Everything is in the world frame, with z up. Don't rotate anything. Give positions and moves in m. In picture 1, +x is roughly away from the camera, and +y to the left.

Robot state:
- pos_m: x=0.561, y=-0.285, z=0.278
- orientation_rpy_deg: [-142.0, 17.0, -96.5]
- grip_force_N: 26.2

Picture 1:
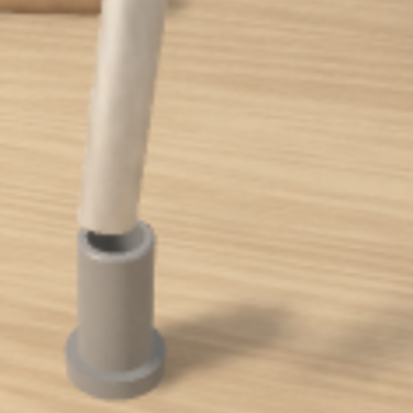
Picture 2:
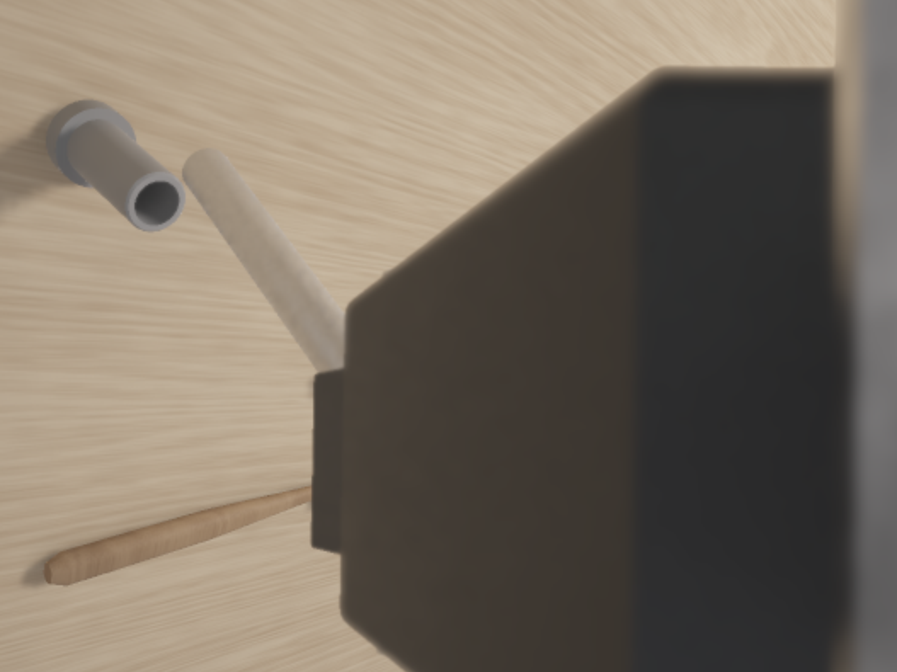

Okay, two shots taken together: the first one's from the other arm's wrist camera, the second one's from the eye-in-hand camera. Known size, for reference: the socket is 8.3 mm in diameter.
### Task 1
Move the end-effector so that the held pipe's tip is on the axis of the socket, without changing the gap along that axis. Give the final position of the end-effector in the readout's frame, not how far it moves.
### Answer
x=0.572, y=-0.286, z=0.278
